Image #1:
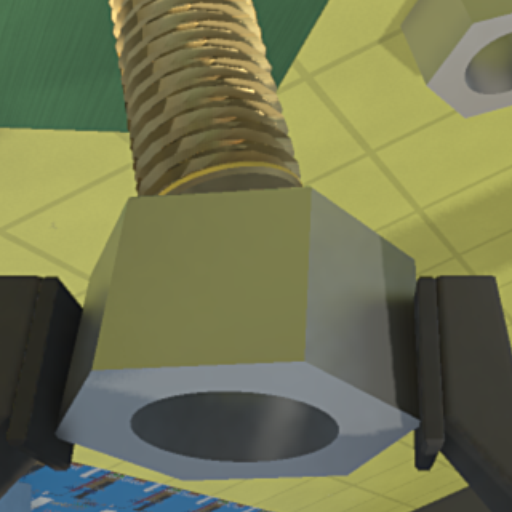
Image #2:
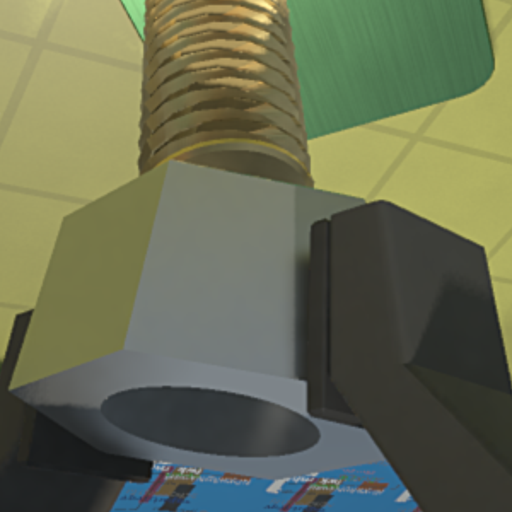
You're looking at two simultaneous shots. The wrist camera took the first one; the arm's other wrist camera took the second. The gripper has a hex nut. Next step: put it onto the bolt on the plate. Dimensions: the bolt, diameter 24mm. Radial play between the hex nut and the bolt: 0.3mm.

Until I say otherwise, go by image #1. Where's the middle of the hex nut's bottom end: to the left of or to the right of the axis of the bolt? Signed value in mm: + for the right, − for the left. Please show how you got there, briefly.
Leading end at [250, 266], bolt at [226, 218]
Gap along the axis ≈ 7.8 mm
Pushed straight on, it lands at [239, 215]
Its miss has a component of 13.0 px to the right
Scale that way ≈ 7.26 px/mm
Offset = 13.0 / 7.26 = 1.8 mm
Final answer: 1.8
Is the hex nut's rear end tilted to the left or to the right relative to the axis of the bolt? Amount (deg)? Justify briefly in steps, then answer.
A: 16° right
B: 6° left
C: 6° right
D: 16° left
Leading end at [250, 266]
20 mm back along its center line: [235, 426]
If it were straight, that would be at [284, 419]
The difference has a component of 48.8 px to the left
At about 8.65 px/mm, that's 48.8 / 8.65 = 5.6 mm
Its rear end leans asin(5.6 / 20) = 16° that way, so its leading end points to the right
Final answer: D
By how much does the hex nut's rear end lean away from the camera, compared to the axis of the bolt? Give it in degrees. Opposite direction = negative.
-1
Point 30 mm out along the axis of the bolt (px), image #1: [273, 443]
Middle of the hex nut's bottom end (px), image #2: [240, 248]
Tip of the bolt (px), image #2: [227, 204]
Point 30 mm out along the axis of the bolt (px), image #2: [239, 434]
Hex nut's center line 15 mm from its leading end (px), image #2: [219, 373]
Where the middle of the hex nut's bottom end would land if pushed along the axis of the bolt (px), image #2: [237, 198]
